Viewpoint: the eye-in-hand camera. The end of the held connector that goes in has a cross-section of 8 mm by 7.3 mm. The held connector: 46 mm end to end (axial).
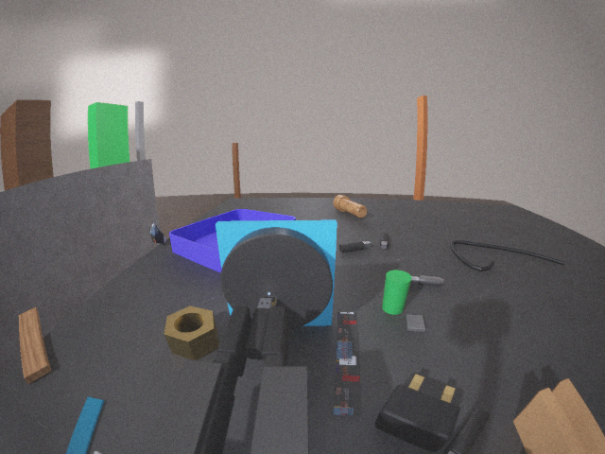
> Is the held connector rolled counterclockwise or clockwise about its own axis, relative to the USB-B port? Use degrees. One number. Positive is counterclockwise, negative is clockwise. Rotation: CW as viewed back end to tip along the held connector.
+2
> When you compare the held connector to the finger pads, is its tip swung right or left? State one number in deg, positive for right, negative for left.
+2
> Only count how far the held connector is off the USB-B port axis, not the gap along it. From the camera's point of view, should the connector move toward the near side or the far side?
Toward the far side.
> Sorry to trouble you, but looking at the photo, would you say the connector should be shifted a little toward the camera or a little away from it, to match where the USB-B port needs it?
away
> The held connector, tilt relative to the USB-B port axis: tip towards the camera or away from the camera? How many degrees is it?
towards, 6°
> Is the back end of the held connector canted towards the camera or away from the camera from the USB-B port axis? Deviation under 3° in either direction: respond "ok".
away
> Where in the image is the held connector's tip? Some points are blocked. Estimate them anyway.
(266, 301)
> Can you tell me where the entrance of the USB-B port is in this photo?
(269, 301)
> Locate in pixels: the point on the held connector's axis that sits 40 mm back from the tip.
(256, 345)
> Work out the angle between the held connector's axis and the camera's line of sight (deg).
42°
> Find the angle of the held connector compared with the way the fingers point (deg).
6°
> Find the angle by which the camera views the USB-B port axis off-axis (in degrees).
36°
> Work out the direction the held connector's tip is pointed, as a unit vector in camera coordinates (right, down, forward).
[0.03, -0.40, 0.92]
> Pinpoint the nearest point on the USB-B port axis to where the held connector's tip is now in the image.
(269, 304)
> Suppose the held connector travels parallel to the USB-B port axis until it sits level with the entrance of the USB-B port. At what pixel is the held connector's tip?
(267, 298)
